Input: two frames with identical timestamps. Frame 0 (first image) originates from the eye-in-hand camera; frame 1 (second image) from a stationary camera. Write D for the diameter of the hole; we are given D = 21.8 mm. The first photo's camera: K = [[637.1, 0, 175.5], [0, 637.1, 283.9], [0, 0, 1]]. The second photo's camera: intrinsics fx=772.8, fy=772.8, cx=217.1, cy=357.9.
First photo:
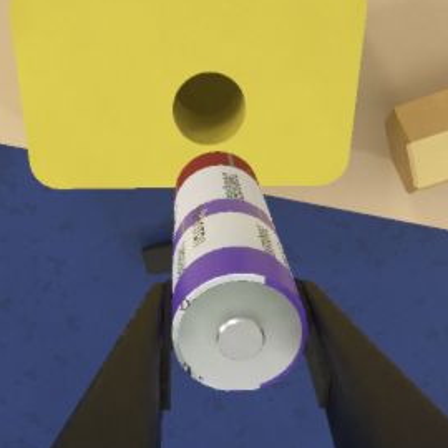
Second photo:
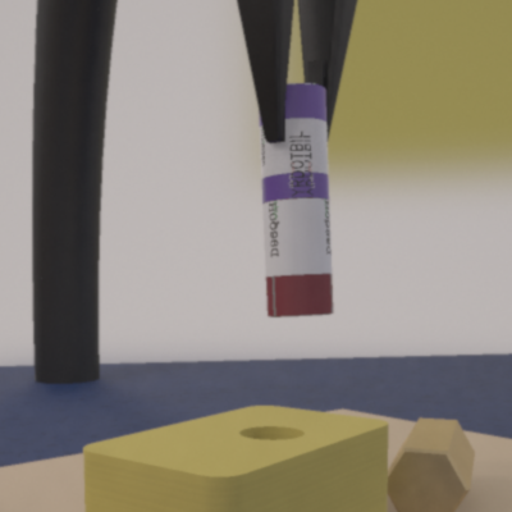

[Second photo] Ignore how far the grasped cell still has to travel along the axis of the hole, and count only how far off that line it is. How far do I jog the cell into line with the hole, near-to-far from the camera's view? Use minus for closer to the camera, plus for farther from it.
+5 mm
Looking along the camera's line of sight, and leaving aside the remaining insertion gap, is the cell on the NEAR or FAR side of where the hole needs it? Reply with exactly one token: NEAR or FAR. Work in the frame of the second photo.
NEAR
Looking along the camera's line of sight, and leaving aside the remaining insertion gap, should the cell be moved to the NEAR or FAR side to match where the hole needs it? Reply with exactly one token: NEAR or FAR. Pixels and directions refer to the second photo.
FAR
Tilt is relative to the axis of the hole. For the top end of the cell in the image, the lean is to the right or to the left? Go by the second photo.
left
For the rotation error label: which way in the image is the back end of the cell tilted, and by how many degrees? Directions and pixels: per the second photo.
Left, 3°
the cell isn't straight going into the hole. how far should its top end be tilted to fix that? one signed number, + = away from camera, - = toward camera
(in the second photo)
-2°
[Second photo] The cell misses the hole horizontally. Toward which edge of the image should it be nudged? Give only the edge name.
left
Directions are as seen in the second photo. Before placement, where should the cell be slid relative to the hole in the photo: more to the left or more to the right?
It should be slid more to the left.
